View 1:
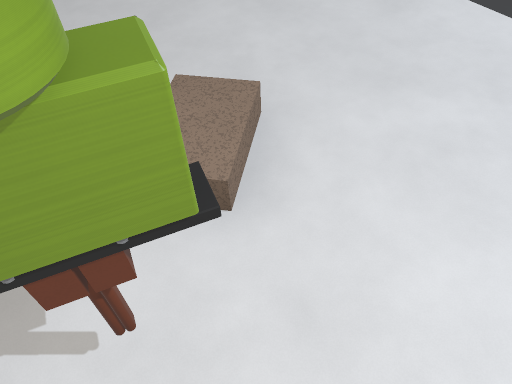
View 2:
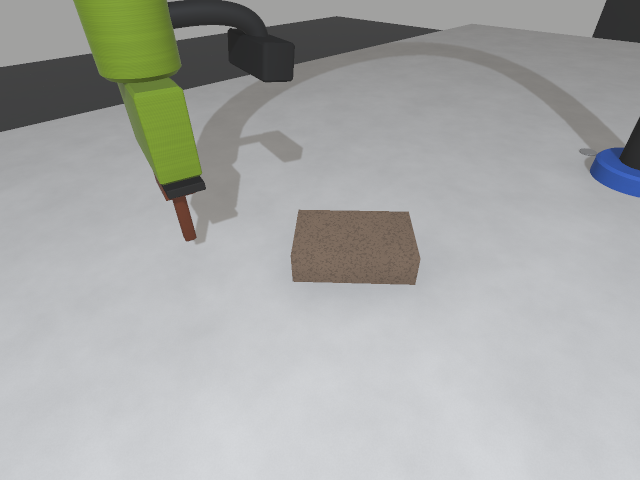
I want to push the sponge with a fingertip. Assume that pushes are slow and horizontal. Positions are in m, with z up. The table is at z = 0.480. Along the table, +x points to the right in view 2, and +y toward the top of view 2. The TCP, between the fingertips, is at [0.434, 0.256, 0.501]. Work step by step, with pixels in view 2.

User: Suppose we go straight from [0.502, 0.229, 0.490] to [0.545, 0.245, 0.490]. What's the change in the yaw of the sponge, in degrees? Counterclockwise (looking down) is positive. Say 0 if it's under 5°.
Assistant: Center of mass: [353, 245]
Path: [268, 269] to [322, 256]
The line of the push goes through the center of mass.
That leaves almost no lever to turn it.
Answer: 0
